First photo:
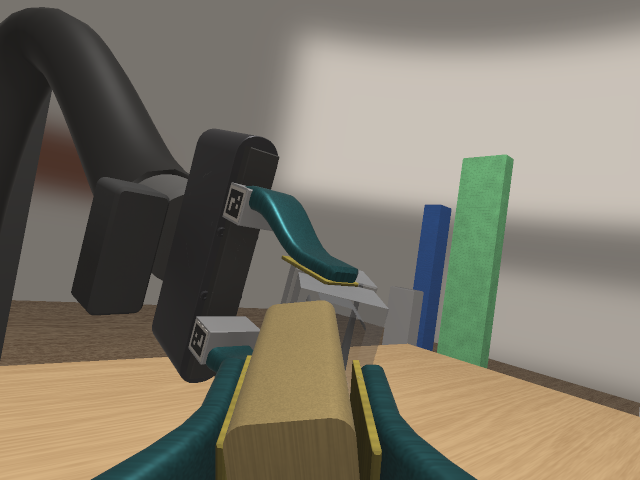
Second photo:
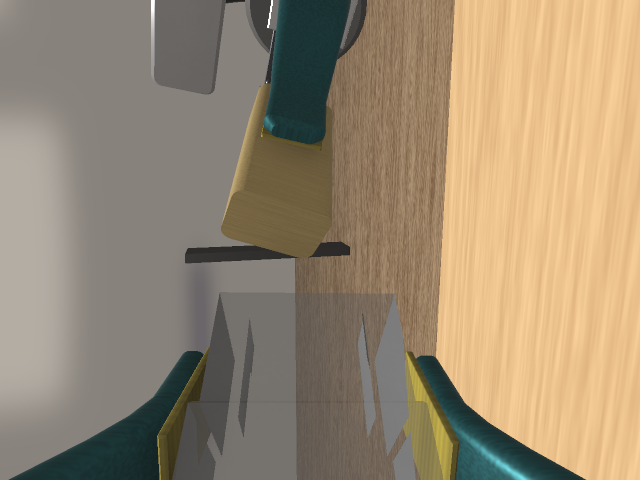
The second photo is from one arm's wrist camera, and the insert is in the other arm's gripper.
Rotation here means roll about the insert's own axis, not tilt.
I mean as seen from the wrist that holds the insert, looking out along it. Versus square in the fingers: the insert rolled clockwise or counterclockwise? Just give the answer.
counterclockwise
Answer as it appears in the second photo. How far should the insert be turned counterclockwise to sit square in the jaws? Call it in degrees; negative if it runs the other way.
8
